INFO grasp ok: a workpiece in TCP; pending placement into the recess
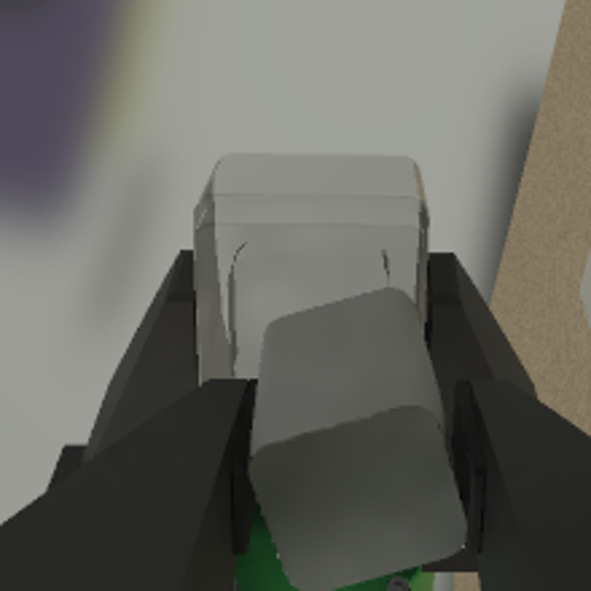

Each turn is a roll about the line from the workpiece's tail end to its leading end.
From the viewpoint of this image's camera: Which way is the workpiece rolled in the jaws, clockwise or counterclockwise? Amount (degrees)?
counterclockwise, 16 degrees
